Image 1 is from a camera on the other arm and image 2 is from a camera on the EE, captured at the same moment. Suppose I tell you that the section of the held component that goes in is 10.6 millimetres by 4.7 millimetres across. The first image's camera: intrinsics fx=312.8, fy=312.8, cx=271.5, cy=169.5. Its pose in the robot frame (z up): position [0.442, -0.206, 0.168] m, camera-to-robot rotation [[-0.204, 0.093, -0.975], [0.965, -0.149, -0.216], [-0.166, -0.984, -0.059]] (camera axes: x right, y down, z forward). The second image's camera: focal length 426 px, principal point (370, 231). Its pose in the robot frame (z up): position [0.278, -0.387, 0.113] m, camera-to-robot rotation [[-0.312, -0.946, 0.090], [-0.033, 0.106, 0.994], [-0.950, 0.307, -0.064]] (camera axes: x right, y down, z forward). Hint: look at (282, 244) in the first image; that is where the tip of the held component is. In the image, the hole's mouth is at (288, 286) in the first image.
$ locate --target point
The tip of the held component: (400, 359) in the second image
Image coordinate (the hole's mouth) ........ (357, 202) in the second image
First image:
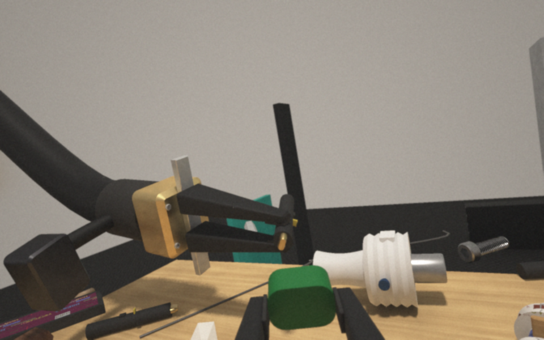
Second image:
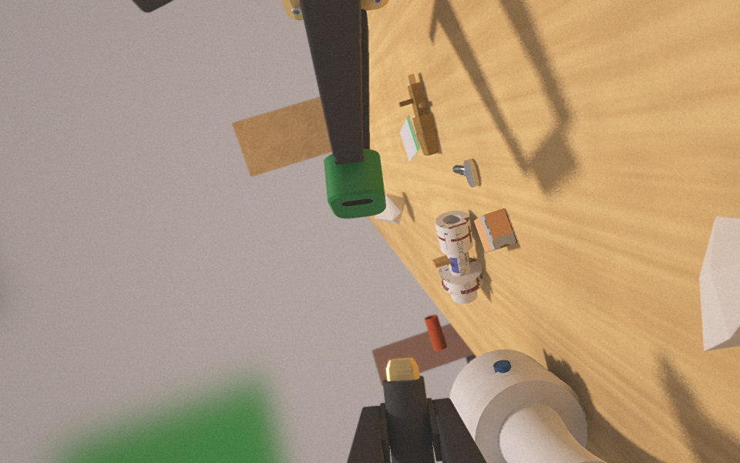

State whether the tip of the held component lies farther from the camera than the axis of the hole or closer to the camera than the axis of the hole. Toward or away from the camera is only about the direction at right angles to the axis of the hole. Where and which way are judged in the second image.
Closer
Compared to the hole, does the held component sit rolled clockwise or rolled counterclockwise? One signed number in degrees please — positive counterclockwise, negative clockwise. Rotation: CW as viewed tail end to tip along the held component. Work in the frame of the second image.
20.3
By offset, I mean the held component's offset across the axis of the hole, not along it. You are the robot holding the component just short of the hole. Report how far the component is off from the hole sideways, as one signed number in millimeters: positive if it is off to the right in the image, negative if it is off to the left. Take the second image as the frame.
+8.2 mm
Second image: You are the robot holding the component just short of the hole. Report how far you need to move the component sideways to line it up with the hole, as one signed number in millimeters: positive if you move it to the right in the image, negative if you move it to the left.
-8.2 mm
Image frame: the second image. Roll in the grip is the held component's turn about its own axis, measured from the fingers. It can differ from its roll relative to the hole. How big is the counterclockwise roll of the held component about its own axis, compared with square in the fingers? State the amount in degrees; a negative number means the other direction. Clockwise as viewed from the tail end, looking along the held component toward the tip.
20.3
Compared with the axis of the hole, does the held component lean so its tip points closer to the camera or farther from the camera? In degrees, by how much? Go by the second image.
Closer, 4.6°
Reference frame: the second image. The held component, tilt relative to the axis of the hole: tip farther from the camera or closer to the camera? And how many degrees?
Closer, 4.6°
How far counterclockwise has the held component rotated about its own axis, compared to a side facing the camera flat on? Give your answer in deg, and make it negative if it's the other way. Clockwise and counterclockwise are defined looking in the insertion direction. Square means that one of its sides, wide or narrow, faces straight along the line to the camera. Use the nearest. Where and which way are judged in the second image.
20.3
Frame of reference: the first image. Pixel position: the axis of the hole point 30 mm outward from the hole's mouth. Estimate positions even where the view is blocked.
(285, 252)
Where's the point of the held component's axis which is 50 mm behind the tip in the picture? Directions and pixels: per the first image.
(285, 212)
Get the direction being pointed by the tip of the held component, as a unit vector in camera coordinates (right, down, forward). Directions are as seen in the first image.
[-0.09, 0.28, -0.96]
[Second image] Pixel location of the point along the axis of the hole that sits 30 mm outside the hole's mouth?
(366, 286)
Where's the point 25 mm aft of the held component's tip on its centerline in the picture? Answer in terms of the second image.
(411, 443)
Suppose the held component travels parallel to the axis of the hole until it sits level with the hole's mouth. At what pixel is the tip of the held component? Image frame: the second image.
(380, 197)
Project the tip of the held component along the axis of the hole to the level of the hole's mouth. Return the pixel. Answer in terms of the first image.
(284, 301)
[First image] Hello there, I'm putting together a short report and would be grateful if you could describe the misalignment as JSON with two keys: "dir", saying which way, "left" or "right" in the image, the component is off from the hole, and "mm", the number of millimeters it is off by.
{"dir": "left", "mm": 2.0}
